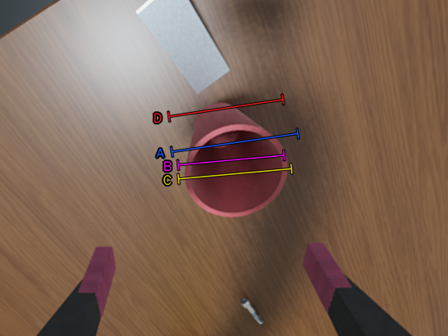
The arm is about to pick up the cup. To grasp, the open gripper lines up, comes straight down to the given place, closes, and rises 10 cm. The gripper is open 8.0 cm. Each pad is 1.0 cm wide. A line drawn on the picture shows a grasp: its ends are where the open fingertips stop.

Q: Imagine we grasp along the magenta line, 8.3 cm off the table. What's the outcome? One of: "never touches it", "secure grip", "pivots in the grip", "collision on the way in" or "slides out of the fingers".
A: secure grip
